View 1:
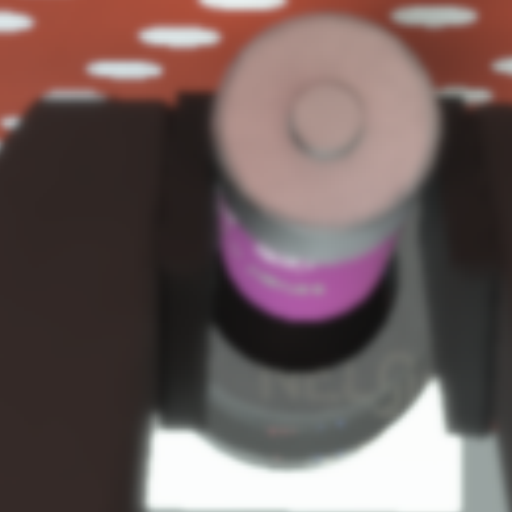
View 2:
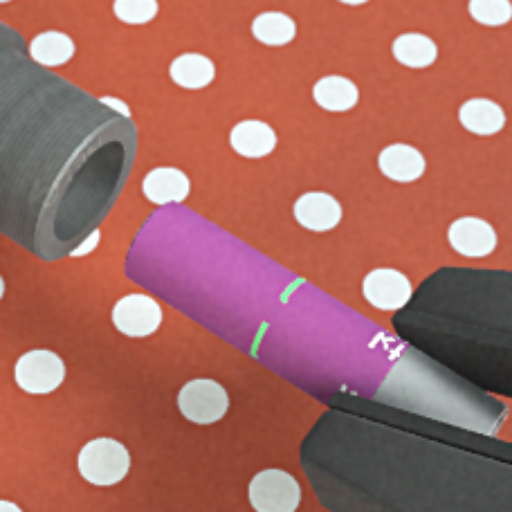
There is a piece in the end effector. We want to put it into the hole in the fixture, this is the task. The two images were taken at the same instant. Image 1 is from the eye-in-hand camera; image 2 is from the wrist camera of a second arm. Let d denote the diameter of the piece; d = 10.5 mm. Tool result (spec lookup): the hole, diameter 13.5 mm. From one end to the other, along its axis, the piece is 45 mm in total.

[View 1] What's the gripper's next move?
Shift the piece 1.4 mm down in the image. Then slide it straight in.
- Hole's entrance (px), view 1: (298, 273)
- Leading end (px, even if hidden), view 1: (305, 237)
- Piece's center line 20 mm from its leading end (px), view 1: (313, 193)
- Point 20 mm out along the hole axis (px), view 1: (304, 237)
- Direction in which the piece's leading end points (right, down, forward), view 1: [0.02, 0.14, 0.99]
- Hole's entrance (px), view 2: (89, 191)
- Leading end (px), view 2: (149, 237)
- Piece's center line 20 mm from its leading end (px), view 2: (294, 329)
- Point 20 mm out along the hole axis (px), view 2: (230, 279)
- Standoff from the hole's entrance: 8.9 mm
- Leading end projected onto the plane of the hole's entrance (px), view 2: (88, 199)
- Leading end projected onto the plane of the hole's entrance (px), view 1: (303, 253)
